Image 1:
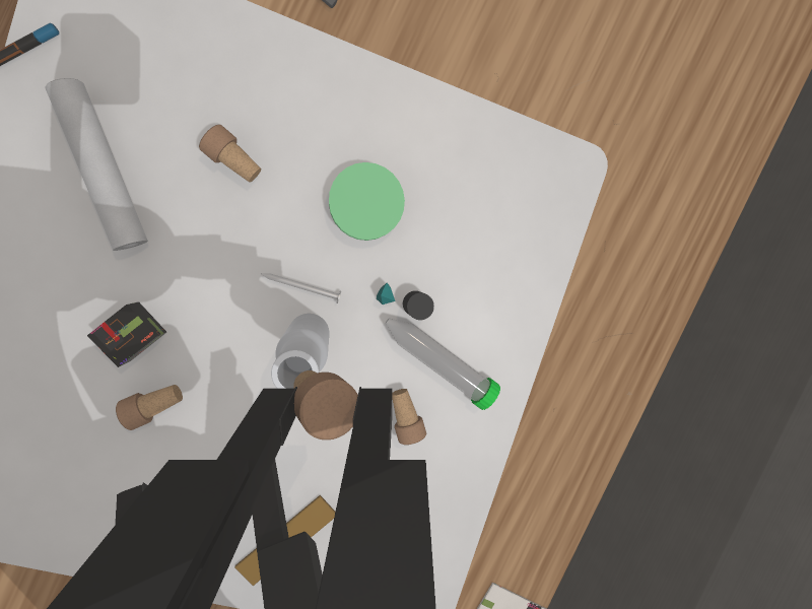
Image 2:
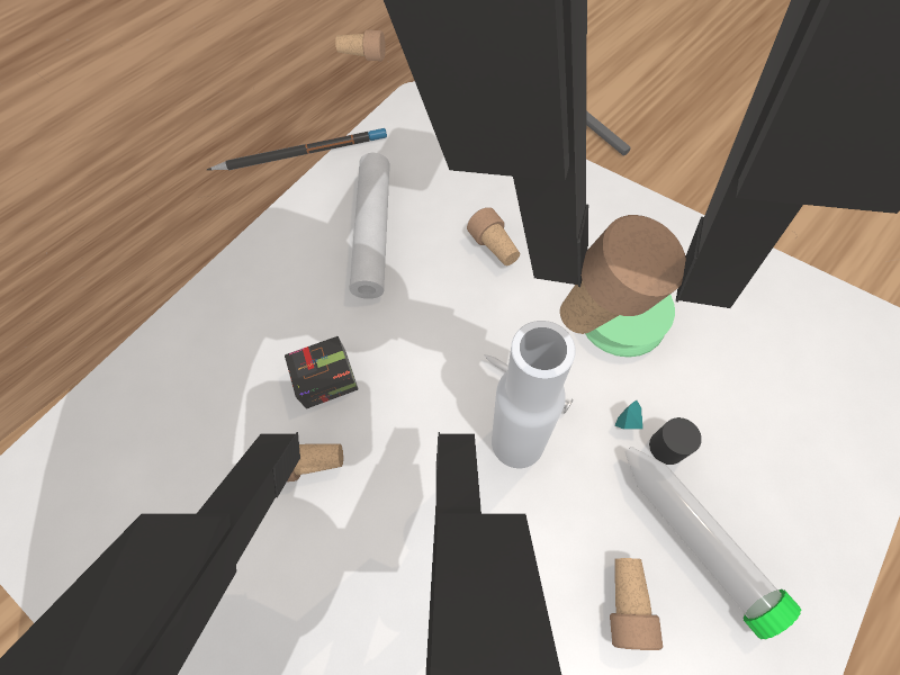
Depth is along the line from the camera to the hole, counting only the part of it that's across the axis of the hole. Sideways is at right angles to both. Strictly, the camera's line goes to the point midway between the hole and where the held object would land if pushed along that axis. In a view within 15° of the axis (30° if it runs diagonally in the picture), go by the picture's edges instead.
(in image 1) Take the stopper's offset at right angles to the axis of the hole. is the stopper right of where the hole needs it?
yes
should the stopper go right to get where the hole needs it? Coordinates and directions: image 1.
no
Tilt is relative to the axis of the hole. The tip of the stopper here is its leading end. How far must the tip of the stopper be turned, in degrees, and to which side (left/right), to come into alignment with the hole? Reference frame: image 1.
16 degrees, right
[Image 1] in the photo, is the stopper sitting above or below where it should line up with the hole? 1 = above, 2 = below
1
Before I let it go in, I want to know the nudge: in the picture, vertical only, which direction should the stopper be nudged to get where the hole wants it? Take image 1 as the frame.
Down
